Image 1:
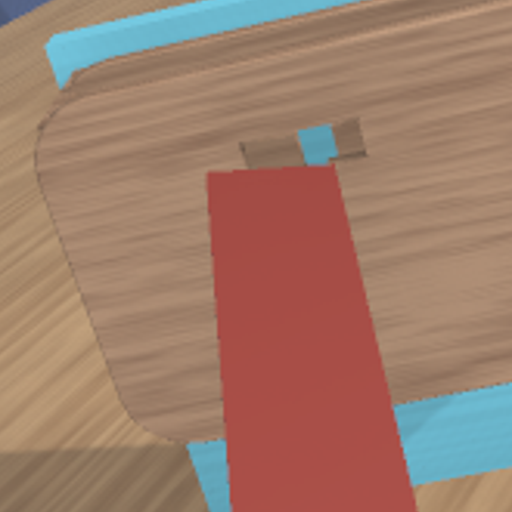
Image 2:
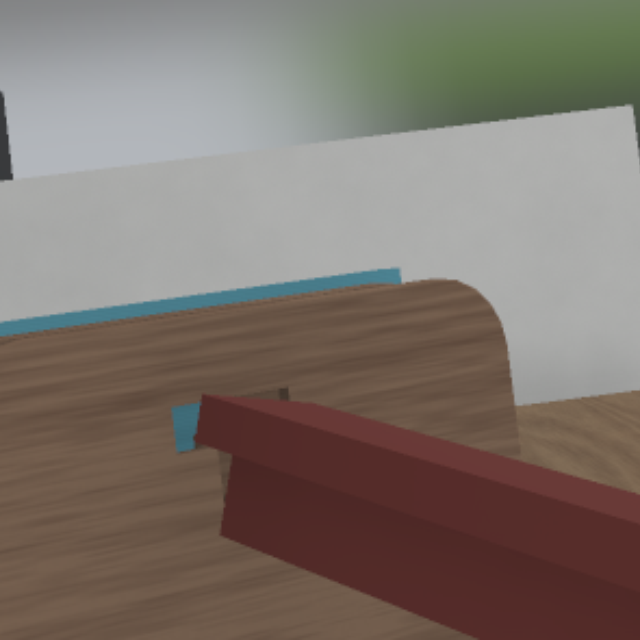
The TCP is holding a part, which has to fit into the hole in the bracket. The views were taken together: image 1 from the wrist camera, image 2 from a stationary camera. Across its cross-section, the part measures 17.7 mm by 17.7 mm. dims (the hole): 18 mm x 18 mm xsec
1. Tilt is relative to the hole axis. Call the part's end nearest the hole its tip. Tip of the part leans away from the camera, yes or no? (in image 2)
No
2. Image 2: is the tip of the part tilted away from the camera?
no
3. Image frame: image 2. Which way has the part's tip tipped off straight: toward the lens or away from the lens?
Toward the lens, by 8°.
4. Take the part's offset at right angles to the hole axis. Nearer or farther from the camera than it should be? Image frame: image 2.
nearer
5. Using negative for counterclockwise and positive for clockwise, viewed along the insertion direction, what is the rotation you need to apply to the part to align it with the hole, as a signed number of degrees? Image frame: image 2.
-13°
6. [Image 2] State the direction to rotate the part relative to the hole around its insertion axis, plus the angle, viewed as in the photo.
counterclockwise, 13°
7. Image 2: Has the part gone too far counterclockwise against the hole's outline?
No
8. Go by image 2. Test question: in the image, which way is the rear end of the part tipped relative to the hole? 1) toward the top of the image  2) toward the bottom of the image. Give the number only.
2
